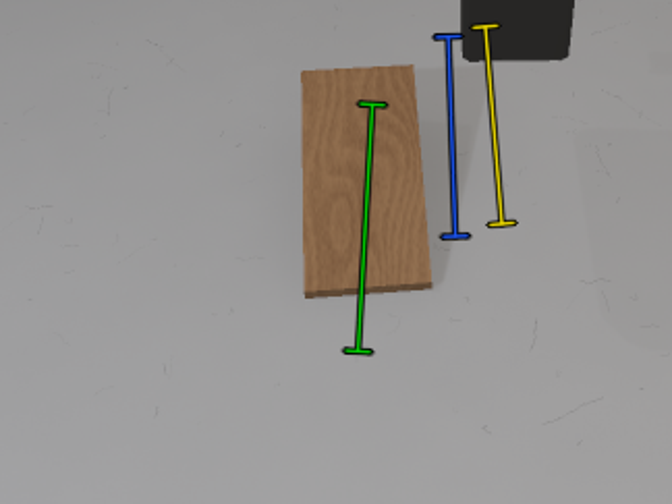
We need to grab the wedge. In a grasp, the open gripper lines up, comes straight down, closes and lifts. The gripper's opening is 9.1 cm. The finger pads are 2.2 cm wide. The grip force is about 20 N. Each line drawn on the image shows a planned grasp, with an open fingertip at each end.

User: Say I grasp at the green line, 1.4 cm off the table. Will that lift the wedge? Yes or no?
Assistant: No
